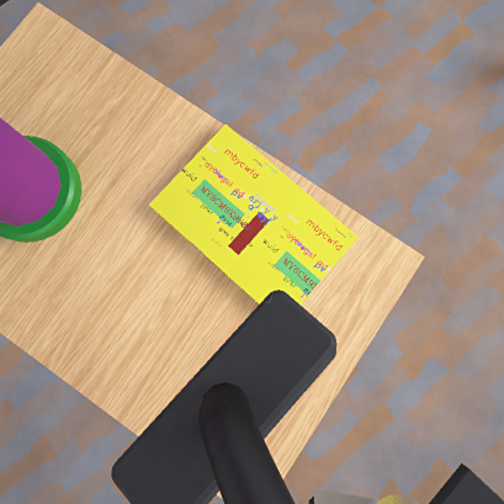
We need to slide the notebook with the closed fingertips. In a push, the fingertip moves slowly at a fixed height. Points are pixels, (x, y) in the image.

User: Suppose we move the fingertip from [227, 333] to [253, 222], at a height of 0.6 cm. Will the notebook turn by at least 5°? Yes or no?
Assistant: No
